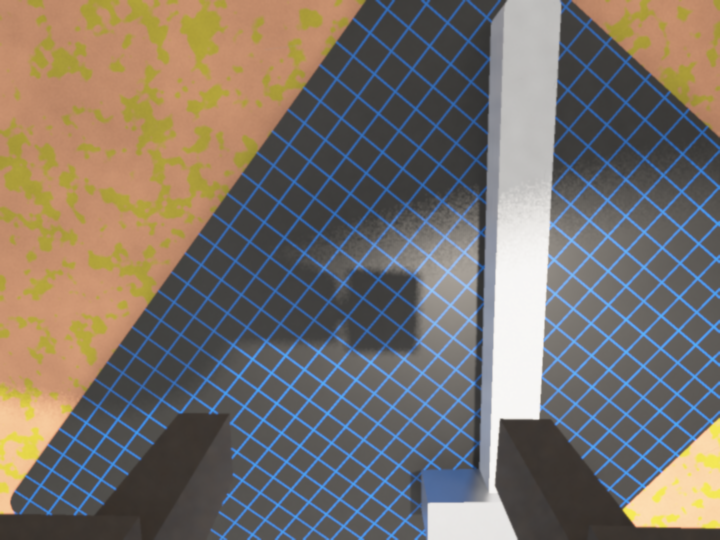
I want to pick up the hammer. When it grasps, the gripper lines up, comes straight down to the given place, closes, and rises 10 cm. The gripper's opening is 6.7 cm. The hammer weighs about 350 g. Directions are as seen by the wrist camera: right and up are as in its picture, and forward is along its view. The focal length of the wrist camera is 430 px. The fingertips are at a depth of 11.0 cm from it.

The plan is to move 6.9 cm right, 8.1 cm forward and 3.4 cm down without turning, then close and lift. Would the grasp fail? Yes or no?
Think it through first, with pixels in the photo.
Open fingertips: (441, 445) and (593, 448)
Their height above the table: 2.0 cm
Way in: clear.
Between the pads: nothing. They close 0.3 cm short of it.
Answer: Yes
